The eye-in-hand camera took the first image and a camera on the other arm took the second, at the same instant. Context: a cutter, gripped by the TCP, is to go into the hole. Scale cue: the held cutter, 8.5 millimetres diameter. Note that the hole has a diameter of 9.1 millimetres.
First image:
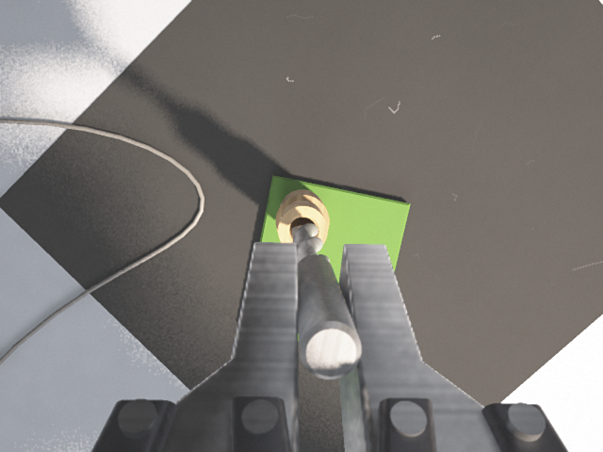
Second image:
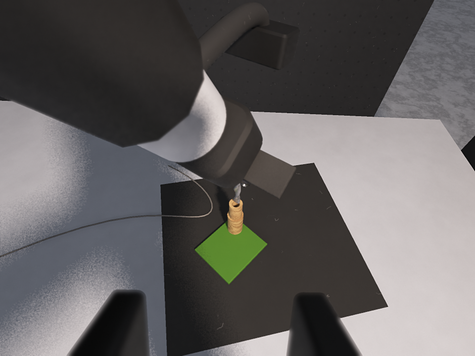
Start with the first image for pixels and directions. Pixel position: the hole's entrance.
x=302, y=230

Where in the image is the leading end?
x=304, y=231

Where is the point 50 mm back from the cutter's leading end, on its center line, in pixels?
x=313, y=270

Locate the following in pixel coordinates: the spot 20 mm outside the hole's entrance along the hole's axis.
x=303, y=240

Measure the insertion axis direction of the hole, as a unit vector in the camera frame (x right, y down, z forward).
[0.00, -0.13, 0.99]

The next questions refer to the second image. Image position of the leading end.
x=236, y=201

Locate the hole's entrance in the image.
x=235, y=203

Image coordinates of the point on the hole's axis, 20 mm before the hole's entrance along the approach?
x=236, y=193

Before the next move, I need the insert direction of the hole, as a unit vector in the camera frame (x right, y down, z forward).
[-0.03, 0.62, 0.78]

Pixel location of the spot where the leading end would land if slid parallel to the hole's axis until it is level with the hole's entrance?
x=236, y=203

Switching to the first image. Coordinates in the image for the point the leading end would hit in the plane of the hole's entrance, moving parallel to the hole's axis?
x=304, y=229

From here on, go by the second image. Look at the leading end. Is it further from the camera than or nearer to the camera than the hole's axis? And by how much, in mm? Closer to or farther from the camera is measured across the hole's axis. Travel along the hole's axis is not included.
0 mm

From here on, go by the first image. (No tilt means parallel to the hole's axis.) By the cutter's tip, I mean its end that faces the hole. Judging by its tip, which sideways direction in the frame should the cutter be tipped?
Right

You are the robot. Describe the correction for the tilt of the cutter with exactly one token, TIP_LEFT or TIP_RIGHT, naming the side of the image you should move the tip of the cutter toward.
TIP_RIGHT

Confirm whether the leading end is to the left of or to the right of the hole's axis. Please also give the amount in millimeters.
Right, 1 mm
